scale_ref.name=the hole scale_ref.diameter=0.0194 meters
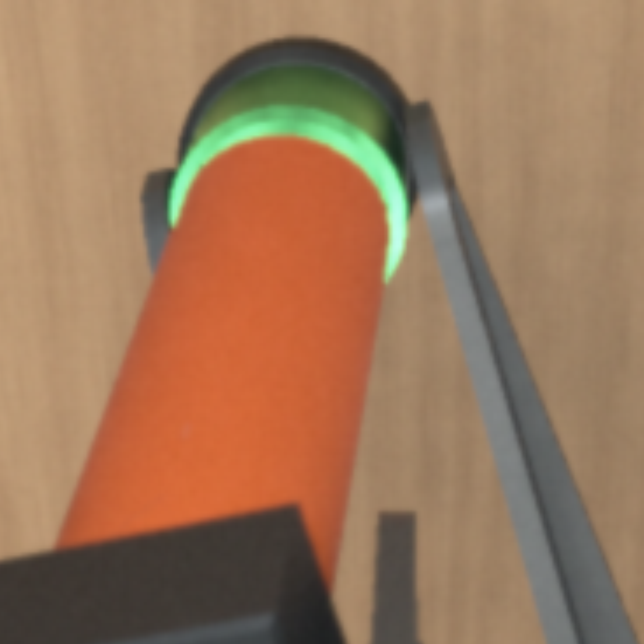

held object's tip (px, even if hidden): [286, 225]
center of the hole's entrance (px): [287, 219]
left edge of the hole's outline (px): [186, 198]
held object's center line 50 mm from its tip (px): [195, 567]
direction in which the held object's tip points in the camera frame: [0.07, -0.38, 0.92]
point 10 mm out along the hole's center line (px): [280, 253]
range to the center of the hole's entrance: 20.5 cm
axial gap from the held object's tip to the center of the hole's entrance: 10.0 mm
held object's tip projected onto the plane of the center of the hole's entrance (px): [293, 193]

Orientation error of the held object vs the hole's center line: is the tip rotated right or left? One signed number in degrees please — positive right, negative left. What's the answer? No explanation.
1

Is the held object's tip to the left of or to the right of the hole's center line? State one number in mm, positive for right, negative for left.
0.0

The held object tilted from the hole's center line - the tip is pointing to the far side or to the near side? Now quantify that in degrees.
near side, 11°

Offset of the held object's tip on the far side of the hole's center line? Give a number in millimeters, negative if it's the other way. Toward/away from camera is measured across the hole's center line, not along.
-2.7

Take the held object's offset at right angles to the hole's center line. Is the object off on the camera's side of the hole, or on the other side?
the camera's side
